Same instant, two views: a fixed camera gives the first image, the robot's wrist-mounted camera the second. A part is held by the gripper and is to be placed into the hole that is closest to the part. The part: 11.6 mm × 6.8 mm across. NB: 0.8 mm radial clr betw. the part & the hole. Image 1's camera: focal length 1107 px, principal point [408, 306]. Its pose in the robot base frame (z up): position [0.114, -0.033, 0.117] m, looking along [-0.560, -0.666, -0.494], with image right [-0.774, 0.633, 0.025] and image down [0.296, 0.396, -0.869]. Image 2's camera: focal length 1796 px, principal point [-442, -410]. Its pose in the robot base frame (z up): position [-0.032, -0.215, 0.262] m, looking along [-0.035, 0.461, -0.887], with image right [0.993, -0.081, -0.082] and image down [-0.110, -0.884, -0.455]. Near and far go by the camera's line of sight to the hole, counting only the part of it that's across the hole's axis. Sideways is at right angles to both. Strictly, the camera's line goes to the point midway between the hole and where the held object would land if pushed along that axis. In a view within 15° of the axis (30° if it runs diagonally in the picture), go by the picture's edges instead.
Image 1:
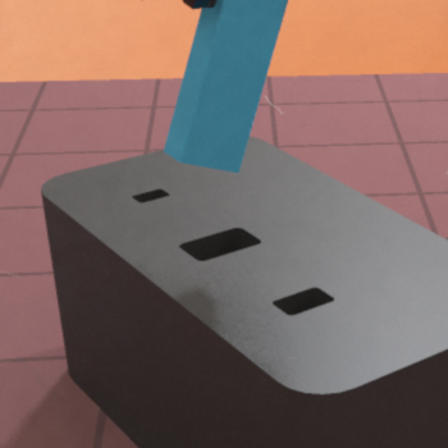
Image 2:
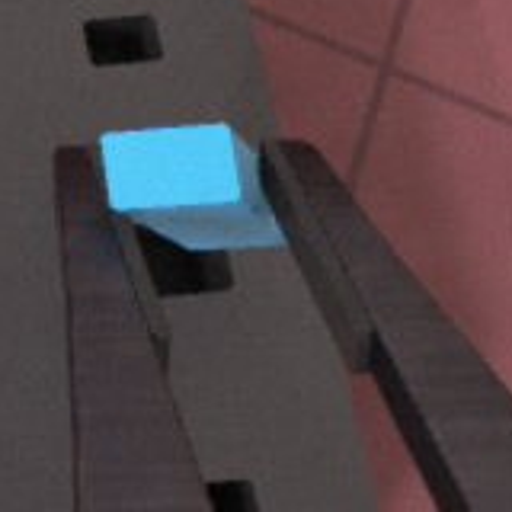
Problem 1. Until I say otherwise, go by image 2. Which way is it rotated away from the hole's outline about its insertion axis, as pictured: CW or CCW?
CW

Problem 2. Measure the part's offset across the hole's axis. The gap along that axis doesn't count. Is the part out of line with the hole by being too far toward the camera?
No

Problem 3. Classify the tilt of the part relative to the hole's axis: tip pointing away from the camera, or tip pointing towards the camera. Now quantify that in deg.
Away, 20°

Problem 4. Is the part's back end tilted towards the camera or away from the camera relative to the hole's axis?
Towards
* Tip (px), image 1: [201, 162]
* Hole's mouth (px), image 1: [220, 243]
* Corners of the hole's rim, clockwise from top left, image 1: [176, 245], [239, 226], [264, 242], [200, 262]
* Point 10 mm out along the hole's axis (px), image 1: [217, 192]
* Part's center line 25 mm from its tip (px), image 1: [241, 17]
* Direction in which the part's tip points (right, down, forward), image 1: [-0.31, 0.92, 0.25]
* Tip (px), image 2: [235, 215]
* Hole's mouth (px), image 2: [171, 258]
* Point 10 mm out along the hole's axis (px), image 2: [191, 247]
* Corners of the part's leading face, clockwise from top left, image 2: [177, 187], [284, 179], [296, 244], [187, 250]
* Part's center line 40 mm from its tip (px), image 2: [177, 172]
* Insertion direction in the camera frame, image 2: [0.08, 0.45, 0.89]
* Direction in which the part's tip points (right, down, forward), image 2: [0.44, 0.38, 0.81]
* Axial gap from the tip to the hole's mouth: 17 mm
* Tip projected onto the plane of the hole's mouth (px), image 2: [199, 236]
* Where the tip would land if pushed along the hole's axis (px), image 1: [208, 253]

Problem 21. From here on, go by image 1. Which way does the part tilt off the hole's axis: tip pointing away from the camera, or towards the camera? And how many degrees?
Towards, 11°

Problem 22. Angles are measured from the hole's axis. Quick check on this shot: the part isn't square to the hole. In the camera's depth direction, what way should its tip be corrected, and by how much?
Away from the camera, 11°

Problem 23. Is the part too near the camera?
Yes

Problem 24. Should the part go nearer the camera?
No
